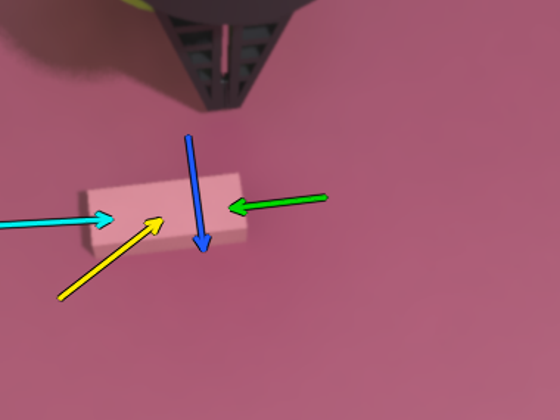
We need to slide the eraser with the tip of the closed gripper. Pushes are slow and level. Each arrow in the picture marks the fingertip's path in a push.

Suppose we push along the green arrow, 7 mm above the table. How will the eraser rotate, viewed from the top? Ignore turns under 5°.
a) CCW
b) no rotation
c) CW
b

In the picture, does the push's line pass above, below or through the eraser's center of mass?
Through it

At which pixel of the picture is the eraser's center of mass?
(167, 216)

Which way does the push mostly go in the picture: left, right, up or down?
left

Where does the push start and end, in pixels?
From (324, 197) to (232, 208)
